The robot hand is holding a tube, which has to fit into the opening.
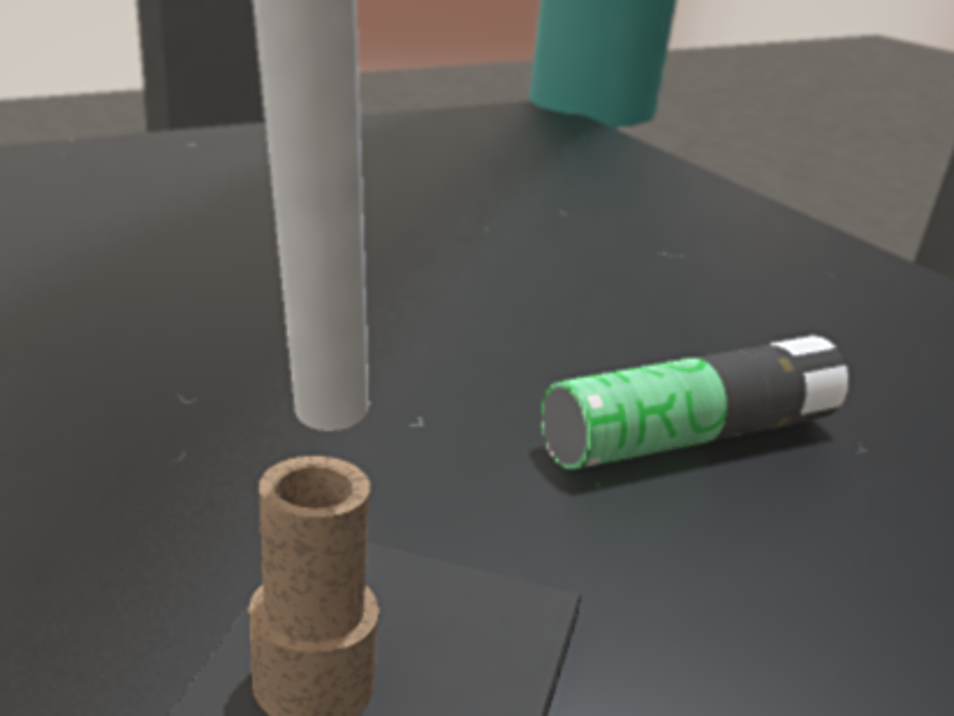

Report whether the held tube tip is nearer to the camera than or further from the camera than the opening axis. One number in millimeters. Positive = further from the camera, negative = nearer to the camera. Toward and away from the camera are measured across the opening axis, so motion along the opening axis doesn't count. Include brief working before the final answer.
Bottom at (331, 405), opening at (314, 485)
Gap along the axis ≈ 10.3 mm
Pushed straight in, it lands at (330, 473)
Its miss has a component of 12.3 px further from the camera
Scale that way ≈ 4.08 px/mm
Offset = 12.3 / 4.08 = 3.0 mm
=> 3.0

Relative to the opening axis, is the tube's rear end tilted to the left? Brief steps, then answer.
Bottom at (331, 405)
30 mm back along its center line: (317, 193)
If it were straight, that would be at (335, 169)
The difference has a component of 17.9 px to the left
At about 9.13 px/mm, that's 17.9 / 9.13 = 2.0 mm
Its rear end leans asin(2.0 / 30) = 4° that way, so its bottom points to the right
=> yes

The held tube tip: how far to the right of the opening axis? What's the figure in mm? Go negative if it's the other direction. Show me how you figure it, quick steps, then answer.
Bottom at (331, 405), opening at (314, 485)
Gap along the axis ≈ 10.3 mm
Pushed straight in, it lands at (330, 473)
Its miss has a component of 15.9 px to the right
Scale that way ≈ 7.51 px/mm
Offset = 15.9 / 7.51 = 2.1 mm
=> 2.1

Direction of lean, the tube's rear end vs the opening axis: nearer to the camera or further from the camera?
nearer

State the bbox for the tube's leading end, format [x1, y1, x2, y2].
[295, 381, 368, 430]

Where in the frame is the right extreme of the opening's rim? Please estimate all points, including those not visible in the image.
(352, 485)

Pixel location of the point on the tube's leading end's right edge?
(368, 404)

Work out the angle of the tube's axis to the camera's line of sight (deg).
49

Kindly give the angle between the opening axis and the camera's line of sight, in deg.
57
